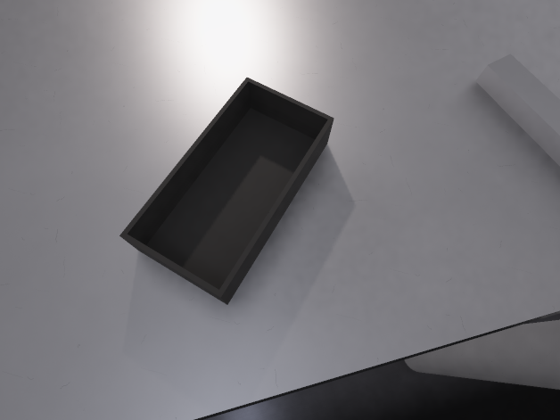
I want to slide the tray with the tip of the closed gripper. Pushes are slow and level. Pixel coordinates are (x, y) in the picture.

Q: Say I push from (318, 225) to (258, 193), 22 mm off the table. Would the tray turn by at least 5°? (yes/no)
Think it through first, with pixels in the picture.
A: In the picture, it goes mostly left.
The center of mass is at (238, 186). Projected to the push's height, it's at (237, 182).
The push's line passes through the center of mass.
Pushing left, through the center of mass, slides it with almost no turn.
Answer: no
